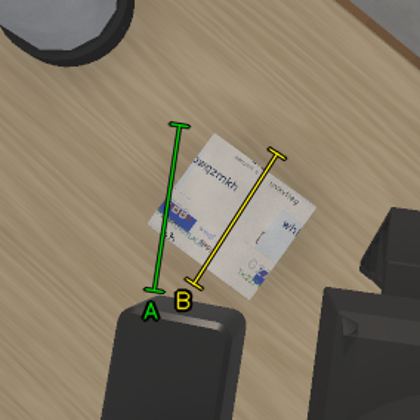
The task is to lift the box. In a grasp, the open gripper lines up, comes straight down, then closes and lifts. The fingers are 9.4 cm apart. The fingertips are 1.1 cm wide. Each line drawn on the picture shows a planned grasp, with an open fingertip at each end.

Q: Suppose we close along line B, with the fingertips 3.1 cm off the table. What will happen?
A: It's held firmly, and lifts cleanly.
